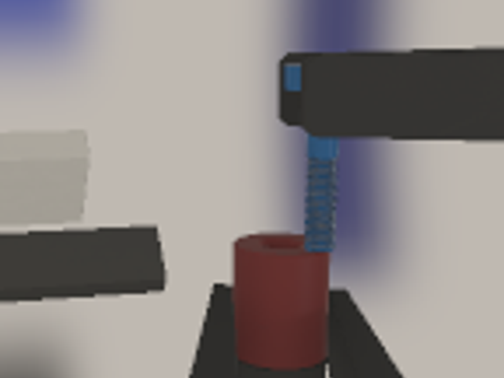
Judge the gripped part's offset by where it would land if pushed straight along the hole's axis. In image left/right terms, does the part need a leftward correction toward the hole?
Yes
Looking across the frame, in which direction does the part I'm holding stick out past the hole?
To the right.
